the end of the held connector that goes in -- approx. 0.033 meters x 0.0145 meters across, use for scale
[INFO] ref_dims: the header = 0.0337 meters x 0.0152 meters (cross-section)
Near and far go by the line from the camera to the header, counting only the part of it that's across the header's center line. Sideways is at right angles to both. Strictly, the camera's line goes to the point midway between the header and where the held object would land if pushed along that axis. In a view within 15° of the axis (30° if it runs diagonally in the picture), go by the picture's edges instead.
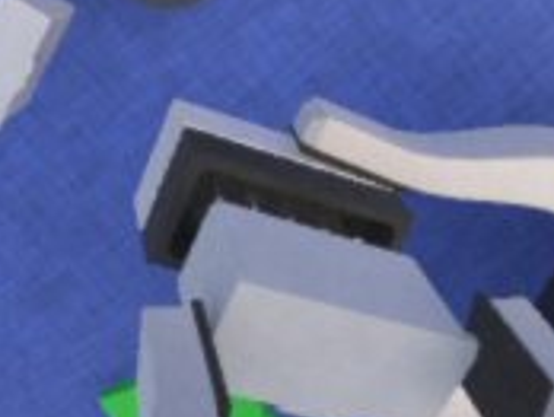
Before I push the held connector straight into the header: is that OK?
Yes. It's lined up and straight, so slide it straight in.
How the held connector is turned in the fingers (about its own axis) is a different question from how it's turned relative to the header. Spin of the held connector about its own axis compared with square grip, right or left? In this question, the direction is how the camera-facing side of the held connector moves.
Right
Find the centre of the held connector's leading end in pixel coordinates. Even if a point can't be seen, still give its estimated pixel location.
[299, 273]
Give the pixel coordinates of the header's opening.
[285, 242]
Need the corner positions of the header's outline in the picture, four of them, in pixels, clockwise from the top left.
[202, 166], [399, 227], [357, 308], [164, 255]
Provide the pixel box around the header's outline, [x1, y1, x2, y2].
[164, 166, 399, 308]
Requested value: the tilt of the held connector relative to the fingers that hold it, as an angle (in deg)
0.4°
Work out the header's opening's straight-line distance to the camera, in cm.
13.5 cm
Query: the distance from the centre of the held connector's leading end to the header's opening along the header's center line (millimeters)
9.2 mm
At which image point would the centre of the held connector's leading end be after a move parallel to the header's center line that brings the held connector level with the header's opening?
[284, 243]
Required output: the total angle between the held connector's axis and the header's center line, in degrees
0.4°
